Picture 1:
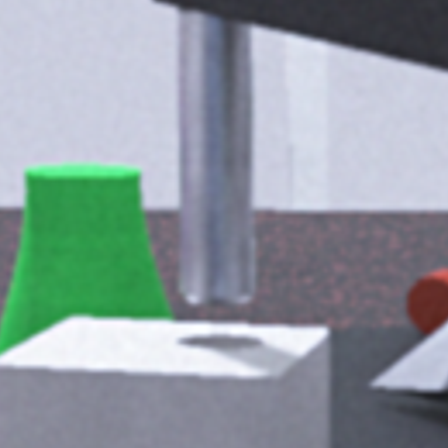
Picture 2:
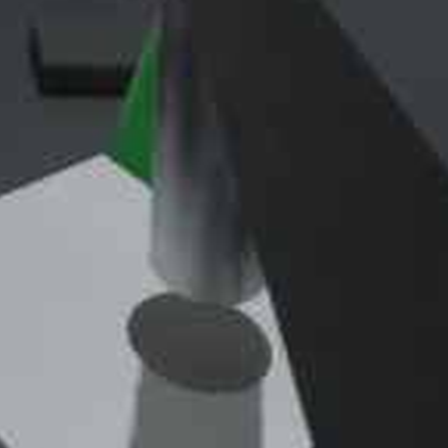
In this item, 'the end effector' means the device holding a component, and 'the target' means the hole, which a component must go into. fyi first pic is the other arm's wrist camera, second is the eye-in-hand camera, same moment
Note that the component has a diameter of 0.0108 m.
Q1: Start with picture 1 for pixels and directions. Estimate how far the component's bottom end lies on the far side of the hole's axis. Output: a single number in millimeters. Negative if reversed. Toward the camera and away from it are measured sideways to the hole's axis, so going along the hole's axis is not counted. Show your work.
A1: Picture 1: lower end at (218, 299), hole at (220, 341)
Picture 2: lower end at (206, 276), hole at (198, 339)
Let g be the gap along the axis, d the offset away from picture 1's camera, and s the offset to the right in picture 1
s ≈ -0.2 mm
In picture 1 it looks 6.1 mm out along the axis: 0.98 g + 0.18 d = 6.1
In picture 2 it looks 0.4 mm across the axis (right is positive): 0.45 d + 0.89 s = 0.4
Solving: g = 6.0 mm, d = 1.3 mm
Answer: 1.3
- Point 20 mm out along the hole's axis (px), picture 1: (218, 205)
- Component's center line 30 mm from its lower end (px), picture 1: (215, 93)
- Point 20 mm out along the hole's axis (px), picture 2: (208, 148)
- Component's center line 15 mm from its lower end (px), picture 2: (214, 132)
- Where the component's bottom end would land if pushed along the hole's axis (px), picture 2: (203, 331)
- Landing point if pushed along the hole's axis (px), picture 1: (218, 339)
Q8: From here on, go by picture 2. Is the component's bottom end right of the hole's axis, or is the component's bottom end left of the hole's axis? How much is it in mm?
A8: Right, 0.4 mm
